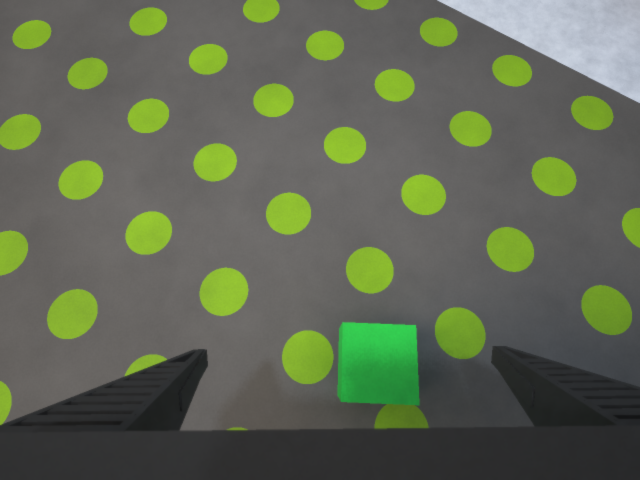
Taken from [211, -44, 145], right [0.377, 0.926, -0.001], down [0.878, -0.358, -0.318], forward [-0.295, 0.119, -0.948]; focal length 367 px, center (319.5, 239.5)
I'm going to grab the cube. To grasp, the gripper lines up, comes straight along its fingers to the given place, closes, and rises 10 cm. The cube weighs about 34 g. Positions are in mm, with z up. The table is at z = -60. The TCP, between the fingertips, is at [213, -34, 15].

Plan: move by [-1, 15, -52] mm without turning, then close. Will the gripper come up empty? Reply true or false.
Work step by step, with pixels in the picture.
Open fingertips: [269, 343] and [470, 341]
Their height above the table: 24 mm
Way in: clear.
The fingers overlap it by 13 mm from their tips.
Width at the pads: 33 mm
Once gripped, the pads press on it head-on.
Weight: about 34 g
Center of mass: [374, 362]
The pads can hold that.
Answer: false

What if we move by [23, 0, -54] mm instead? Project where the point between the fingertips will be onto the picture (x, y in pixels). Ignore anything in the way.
[360, 405]

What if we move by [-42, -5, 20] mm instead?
[287, 233]

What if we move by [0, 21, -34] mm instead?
[387, 338]

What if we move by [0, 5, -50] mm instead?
[350, 353]
